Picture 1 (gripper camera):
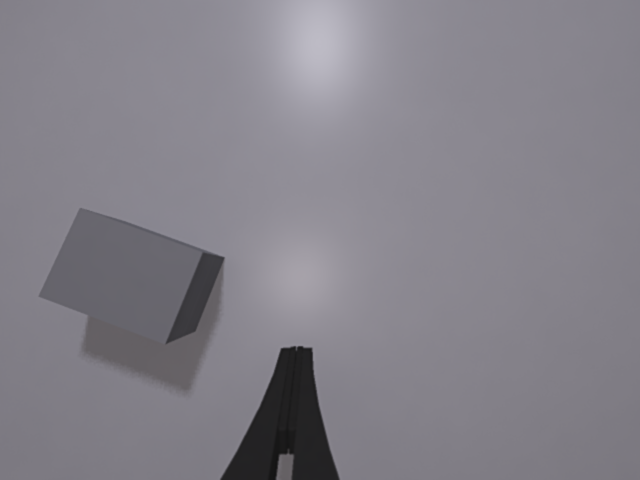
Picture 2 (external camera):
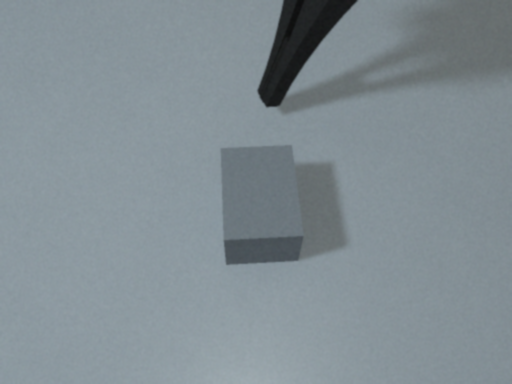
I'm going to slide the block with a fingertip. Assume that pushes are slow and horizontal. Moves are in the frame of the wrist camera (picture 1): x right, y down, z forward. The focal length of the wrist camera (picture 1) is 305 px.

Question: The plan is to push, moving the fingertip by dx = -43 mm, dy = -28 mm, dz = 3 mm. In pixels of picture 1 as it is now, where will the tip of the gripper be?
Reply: (179, 274)

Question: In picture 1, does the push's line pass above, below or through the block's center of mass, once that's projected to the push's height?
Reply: Above it

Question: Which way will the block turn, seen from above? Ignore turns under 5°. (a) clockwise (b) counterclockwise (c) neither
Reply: b

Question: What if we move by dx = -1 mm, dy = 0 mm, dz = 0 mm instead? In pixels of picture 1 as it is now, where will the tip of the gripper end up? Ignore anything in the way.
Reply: (294, 355)

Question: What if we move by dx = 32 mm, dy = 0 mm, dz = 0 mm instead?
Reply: (388, 355)
